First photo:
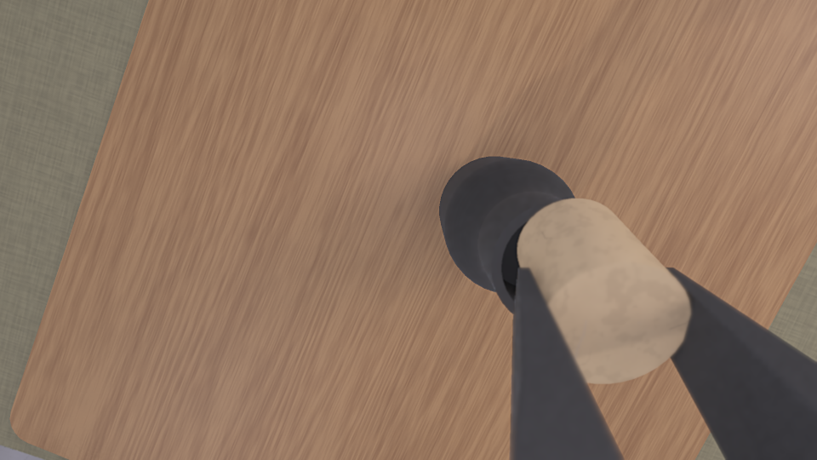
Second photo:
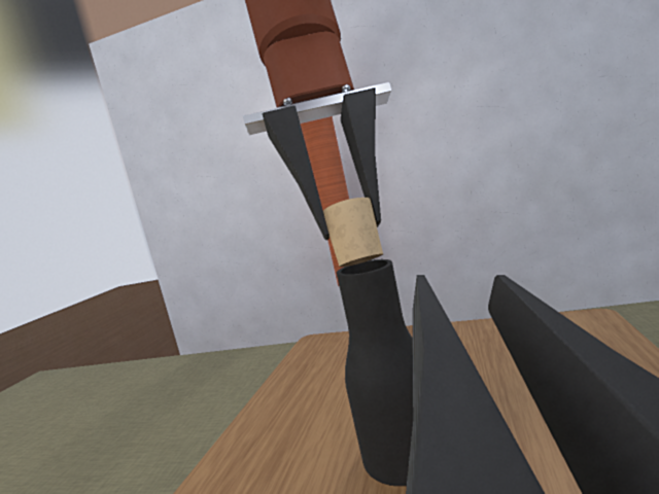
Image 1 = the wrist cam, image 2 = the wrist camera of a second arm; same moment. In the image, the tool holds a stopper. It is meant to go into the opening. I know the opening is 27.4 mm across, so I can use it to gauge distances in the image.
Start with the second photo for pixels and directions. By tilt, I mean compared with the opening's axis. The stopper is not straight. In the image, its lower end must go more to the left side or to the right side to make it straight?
left
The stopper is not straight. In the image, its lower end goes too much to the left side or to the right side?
right
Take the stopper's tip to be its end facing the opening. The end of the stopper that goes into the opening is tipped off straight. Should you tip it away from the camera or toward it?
away
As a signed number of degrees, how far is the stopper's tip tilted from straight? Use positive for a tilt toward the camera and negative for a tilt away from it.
+17.8°
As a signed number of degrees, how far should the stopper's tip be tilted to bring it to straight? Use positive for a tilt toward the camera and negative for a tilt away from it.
-17.8°
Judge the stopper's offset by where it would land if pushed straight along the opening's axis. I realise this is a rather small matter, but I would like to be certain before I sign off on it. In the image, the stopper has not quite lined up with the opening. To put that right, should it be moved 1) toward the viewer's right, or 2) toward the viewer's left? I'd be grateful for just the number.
1
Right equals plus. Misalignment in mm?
-0.7 mm
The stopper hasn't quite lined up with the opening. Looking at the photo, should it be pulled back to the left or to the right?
It should be pulled back to the right.
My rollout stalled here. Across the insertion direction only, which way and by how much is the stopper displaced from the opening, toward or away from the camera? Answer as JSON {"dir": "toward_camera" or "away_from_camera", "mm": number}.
{"dir": "toward_camera", "mm": 6.3}
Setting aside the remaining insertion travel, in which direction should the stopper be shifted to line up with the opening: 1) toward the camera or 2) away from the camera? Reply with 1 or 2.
2
